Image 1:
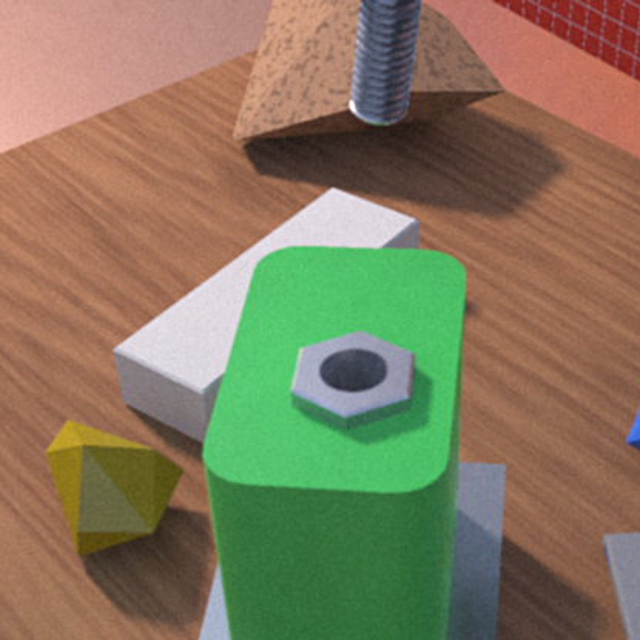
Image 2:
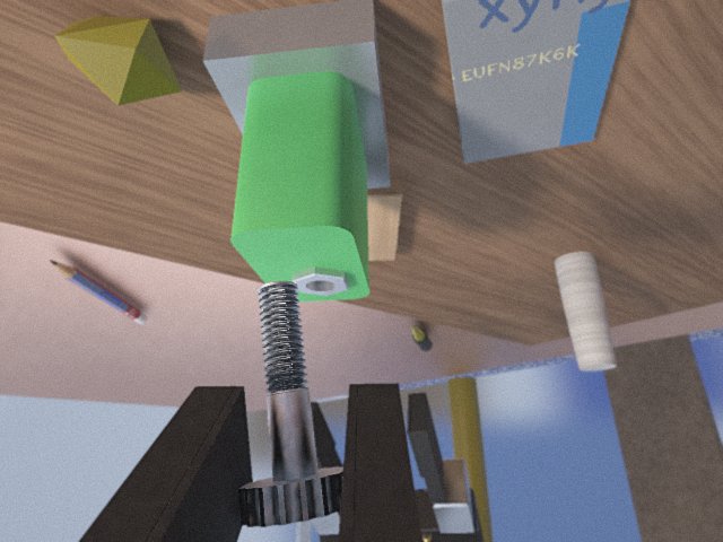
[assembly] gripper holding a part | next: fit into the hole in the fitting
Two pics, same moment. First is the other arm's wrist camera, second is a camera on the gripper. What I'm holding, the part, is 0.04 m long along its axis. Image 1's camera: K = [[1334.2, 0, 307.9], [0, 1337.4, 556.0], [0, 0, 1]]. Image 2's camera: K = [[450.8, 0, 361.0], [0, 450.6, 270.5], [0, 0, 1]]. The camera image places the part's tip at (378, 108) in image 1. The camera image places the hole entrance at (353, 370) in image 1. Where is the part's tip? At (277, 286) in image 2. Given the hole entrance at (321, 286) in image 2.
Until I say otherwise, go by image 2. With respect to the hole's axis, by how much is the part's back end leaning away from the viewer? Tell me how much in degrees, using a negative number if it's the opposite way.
+4
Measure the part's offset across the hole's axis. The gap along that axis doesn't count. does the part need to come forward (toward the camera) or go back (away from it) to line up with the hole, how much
back, 36 mm
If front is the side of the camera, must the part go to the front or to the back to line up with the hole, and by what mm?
To the back, 36 mm.
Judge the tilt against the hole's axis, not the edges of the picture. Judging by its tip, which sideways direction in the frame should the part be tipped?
Right
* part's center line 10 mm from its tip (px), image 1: (386, 41)
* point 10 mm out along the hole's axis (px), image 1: (351, 303)
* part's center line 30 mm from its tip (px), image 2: (293, 449)
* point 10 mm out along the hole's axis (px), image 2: (320, 319)
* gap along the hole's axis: 15 mm
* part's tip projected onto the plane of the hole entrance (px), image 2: (282, 221)
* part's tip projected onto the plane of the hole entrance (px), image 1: (380, 203)
